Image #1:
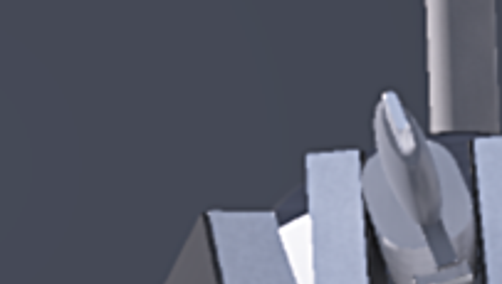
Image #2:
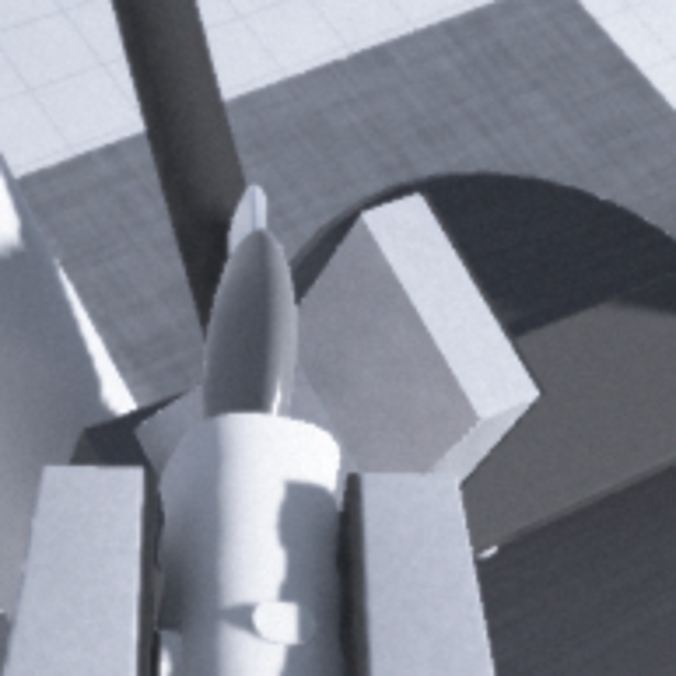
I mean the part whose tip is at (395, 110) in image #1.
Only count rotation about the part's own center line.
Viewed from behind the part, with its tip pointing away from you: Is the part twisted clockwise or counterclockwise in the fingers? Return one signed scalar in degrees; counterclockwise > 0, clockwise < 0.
-15
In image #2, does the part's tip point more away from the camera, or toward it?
Away
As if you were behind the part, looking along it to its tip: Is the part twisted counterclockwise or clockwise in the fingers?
Clockwise
